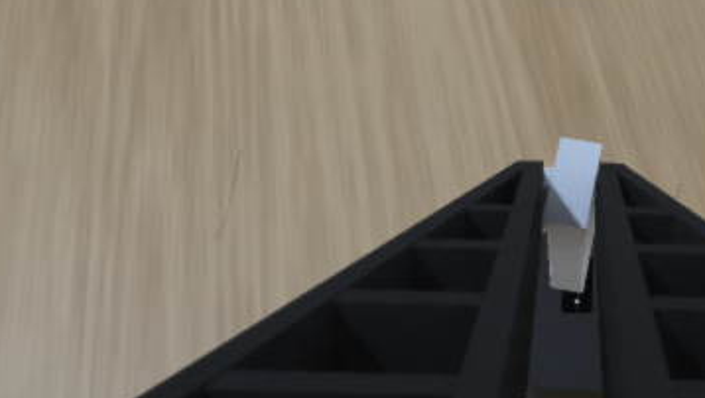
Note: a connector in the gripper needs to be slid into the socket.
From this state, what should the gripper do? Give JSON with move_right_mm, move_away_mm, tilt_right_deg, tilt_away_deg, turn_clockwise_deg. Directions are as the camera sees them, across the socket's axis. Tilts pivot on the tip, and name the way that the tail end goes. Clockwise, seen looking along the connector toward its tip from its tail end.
{"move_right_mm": 0.9, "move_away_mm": 4.0, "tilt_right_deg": 1, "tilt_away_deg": 6, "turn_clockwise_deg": -10}
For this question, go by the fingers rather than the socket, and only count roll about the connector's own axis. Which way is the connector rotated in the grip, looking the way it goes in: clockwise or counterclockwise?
clockwise
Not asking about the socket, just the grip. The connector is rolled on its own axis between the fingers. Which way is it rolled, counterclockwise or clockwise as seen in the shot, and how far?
Clockwise, 10°
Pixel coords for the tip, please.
[572, 258]
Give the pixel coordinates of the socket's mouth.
[577, 283]
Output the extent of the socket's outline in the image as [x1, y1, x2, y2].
[561, 255, 592, 313]
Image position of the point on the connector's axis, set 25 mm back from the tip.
[572, 190]
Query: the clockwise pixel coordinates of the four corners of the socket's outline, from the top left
[562, 255], [592, 256], [592, 313], [561, 312]
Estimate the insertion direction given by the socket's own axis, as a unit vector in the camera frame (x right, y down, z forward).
[-0.02, 0.55, 0.83]
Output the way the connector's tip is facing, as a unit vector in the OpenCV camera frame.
[0.00, 0.46, 0.89]
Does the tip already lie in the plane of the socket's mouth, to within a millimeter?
no
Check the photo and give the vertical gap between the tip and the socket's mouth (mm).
17.4 mm
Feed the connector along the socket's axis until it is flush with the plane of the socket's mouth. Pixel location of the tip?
[571, 305]
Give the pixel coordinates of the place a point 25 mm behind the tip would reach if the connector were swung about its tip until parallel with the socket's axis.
[575, 171]
